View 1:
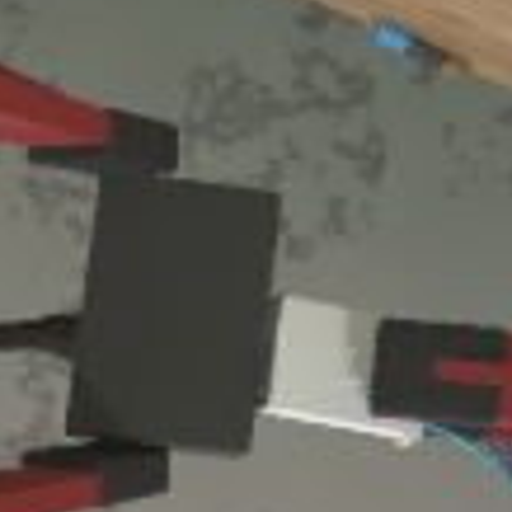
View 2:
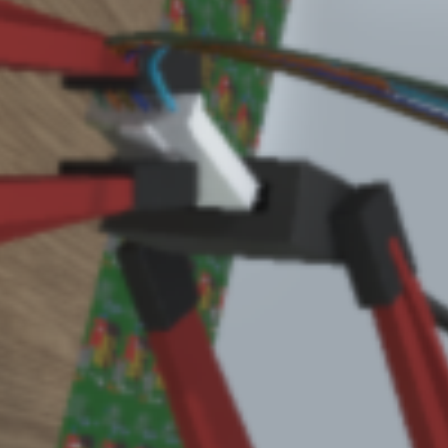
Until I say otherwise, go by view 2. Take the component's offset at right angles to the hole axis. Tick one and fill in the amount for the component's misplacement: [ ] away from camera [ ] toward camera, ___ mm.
Away from camera, 1.6 mm

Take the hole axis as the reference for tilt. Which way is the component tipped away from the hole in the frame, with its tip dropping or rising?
dropping

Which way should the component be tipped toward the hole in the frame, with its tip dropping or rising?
rising

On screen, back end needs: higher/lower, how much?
Lower, 18.1°
